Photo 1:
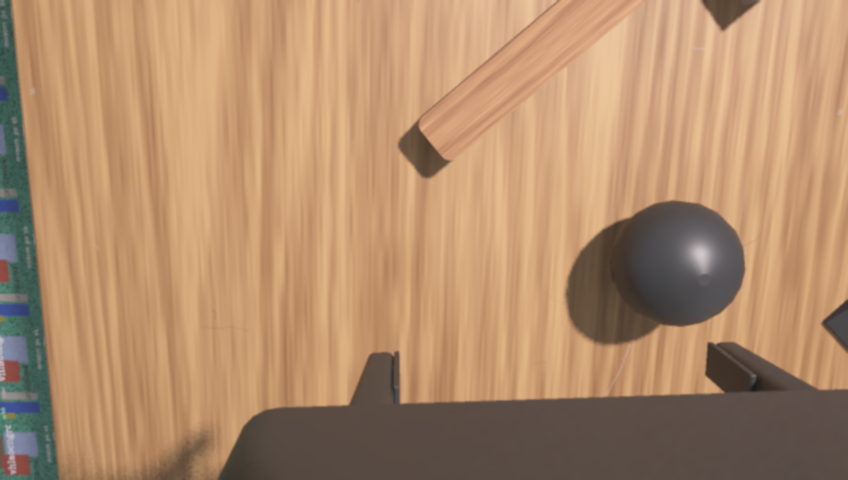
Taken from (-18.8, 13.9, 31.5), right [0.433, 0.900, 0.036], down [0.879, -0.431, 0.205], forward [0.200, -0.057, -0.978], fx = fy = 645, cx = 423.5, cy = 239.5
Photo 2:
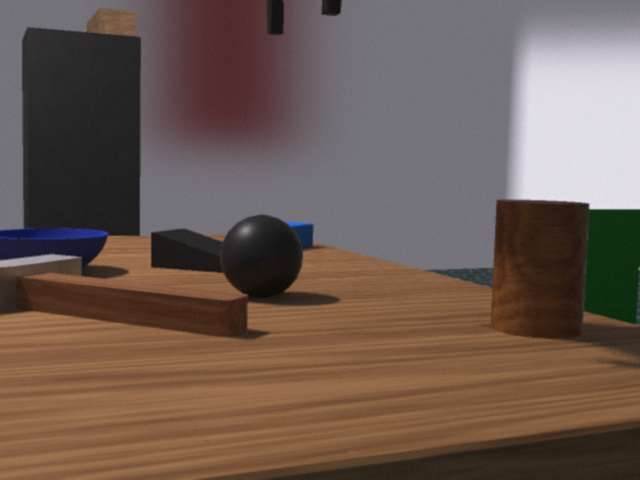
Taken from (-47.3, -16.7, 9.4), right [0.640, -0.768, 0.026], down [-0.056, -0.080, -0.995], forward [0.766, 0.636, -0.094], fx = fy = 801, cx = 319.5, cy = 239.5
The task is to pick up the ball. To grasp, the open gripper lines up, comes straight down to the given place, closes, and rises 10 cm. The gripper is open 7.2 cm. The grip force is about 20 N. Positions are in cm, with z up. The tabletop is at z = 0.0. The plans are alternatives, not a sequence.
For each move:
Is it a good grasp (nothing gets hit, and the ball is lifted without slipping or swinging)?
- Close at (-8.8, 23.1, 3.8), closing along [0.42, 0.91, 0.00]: No.
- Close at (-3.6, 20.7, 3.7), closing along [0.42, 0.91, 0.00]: No.
